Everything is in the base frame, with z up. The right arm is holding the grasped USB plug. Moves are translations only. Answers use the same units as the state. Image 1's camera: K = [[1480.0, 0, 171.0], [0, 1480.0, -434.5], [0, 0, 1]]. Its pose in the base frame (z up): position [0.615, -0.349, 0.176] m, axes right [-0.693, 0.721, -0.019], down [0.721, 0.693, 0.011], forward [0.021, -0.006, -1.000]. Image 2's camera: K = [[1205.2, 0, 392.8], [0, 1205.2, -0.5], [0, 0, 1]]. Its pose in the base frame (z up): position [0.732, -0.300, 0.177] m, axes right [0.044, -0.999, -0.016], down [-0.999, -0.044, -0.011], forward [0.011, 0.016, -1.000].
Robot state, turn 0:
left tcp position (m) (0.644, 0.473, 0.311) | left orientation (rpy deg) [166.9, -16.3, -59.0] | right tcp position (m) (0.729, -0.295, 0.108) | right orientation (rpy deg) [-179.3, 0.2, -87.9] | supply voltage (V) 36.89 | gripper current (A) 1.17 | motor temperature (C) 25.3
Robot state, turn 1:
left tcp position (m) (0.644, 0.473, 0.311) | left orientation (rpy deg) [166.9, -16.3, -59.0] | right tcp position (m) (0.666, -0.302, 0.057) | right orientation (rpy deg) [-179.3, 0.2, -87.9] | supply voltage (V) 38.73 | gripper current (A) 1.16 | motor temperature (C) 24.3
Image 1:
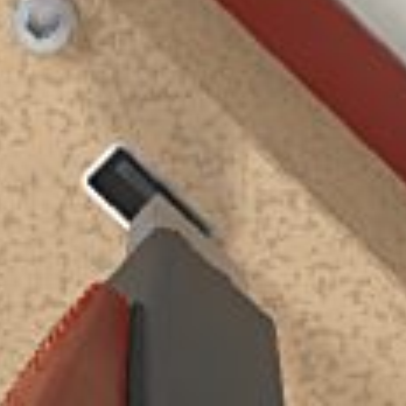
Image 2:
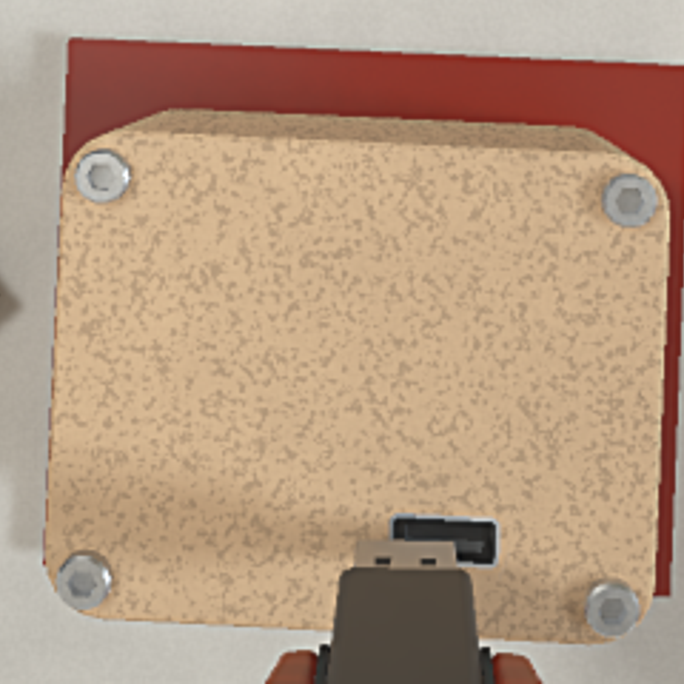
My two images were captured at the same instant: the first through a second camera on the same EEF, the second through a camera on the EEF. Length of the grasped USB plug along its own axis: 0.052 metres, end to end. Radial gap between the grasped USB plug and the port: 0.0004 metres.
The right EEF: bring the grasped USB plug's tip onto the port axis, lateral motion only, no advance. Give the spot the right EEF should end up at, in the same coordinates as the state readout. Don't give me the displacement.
(0.667, -0.307, 0.057)
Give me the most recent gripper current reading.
1.16 A
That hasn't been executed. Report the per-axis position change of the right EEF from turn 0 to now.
(-0.063, -0.007, -0.051)
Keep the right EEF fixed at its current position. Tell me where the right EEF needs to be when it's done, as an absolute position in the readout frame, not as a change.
(0.666, -0.302, 0.057)
